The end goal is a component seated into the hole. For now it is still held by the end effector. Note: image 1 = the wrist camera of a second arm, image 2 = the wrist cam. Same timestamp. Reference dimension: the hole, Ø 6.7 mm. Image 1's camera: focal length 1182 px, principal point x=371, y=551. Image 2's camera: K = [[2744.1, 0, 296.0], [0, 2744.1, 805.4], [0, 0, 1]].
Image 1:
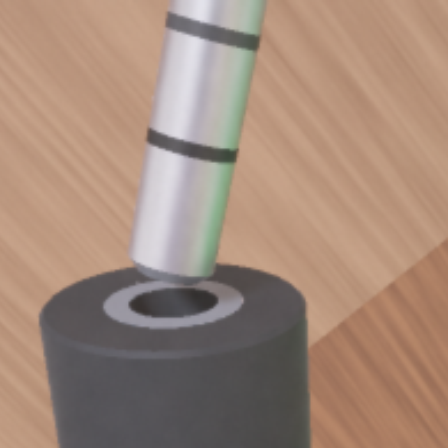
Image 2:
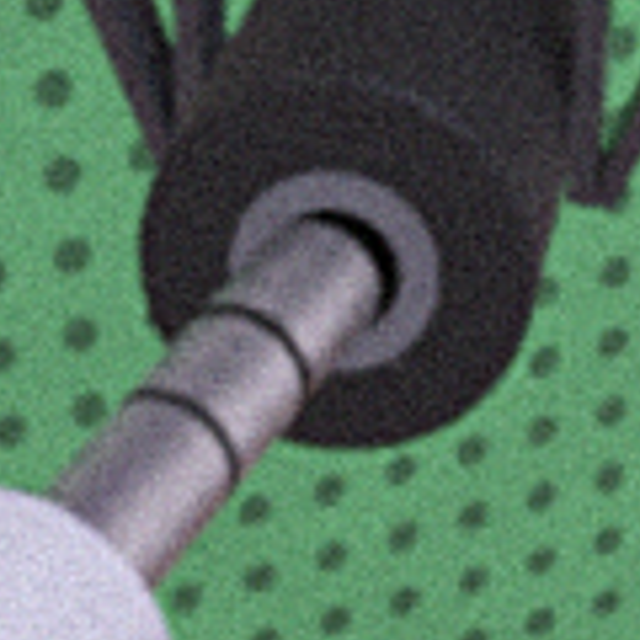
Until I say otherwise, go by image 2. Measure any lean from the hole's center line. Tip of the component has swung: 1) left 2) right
2
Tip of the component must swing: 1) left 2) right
1
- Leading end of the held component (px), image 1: x=168, y=275
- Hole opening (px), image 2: x=333, y=273
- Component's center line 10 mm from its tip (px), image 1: x=194, y=136
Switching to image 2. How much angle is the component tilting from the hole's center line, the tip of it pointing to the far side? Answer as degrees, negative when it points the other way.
-11
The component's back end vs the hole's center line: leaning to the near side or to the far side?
Far side
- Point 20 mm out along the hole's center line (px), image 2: x=259, y=461
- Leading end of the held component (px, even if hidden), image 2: x=325, y=271
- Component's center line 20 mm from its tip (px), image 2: x=138, y=493
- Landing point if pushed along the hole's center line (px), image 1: x=171, y=308
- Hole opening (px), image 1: x=173, y=302
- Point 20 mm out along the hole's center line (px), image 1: x=146, y=14
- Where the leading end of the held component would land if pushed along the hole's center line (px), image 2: x=334, y=250
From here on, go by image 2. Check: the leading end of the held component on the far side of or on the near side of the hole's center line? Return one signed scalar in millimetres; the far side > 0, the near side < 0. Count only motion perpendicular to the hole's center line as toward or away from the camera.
-1.1
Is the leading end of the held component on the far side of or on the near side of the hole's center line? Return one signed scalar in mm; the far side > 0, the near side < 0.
-1.1
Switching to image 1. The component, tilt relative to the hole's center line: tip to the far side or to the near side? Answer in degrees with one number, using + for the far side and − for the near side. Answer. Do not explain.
-4
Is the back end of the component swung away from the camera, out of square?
Yes
